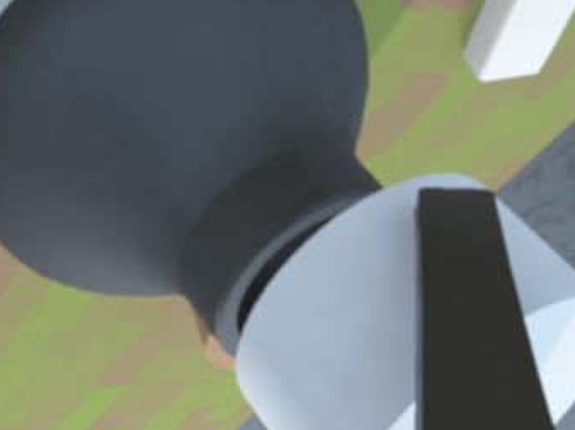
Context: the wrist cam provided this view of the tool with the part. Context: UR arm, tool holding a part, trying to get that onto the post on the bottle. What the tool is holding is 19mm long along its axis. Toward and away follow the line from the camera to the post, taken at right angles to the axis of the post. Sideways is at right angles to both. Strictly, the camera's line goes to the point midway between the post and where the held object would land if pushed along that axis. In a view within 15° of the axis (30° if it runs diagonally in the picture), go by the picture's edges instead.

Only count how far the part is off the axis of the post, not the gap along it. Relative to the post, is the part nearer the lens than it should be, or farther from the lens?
Nearer
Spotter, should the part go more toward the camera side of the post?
No
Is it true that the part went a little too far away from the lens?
No
